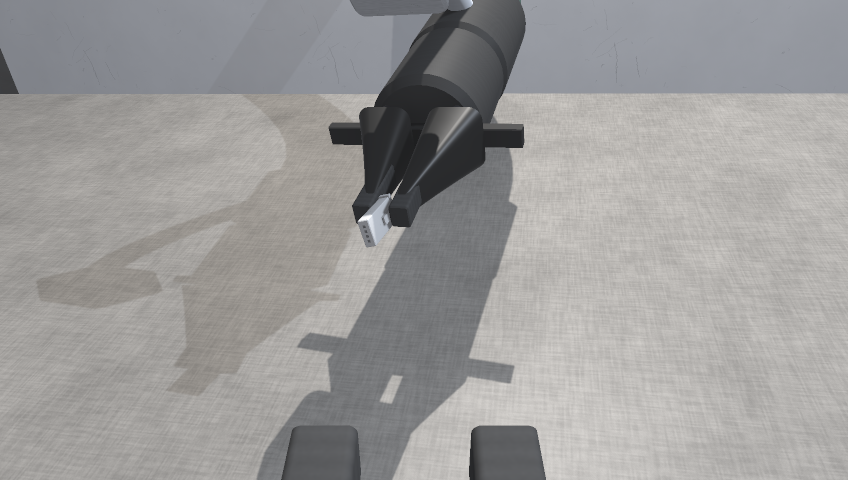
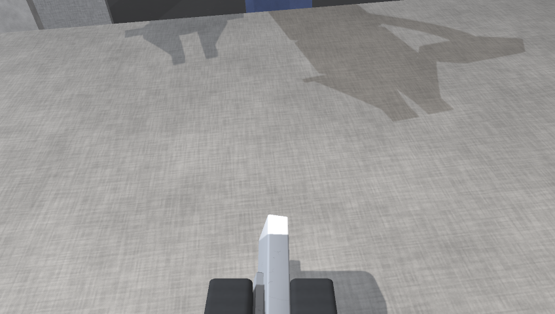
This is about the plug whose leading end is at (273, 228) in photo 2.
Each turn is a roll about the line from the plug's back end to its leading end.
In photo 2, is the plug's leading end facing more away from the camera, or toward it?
away
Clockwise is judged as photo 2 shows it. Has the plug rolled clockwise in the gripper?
yes
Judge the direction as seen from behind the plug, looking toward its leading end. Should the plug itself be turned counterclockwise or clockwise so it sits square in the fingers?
counterclockwise
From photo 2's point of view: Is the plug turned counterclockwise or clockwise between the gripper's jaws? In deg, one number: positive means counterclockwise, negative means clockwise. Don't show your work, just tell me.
-12.9
